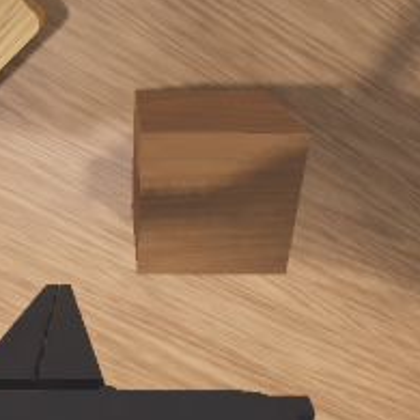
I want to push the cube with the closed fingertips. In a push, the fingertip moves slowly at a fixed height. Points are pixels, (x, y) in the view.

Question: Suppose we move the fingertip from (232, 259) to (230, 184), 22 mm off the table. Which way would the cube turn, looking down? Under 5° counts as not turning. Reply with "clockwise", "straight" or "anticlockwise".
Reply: anticlockwise

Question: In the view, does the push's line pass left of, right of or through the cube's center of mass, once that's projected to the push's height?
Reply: Right of it

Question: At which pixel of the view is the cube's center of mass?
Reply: (205, 176)

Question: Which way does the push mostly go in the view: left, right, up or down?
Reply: up
